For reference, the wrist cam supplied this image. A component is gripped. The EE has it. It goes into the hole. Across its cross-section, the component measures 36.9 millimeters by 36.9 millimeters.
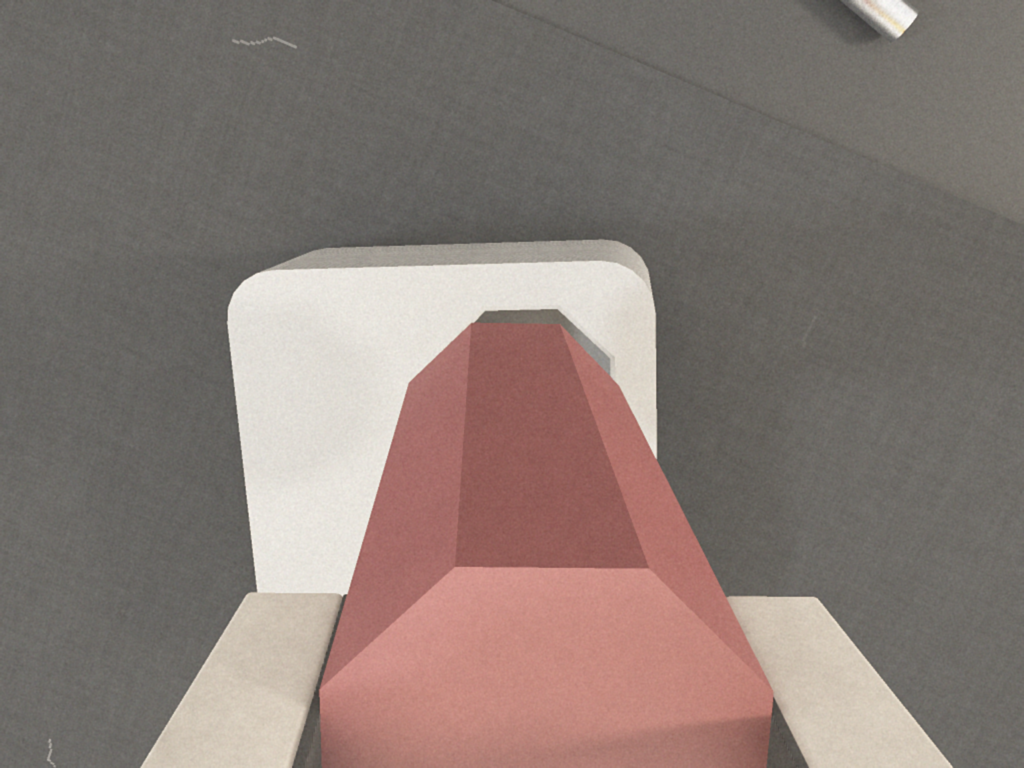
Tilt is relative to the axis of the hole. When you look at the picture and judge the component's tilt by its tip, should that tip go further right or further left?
The tip should go further right.
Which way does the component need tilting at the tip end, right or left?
Right
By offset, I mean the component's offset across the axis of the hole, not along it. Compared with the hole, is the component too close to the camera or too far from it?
Too close
